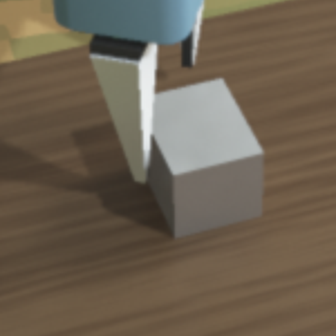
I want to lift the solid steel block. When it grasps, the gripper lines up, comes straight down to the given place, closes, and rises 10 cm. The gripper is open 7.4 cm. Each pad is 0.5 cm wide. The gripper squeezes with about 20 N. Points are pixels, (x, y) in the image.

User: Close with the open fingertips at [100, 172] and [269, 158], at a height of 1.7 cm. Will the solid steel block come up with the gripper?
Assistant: Yes
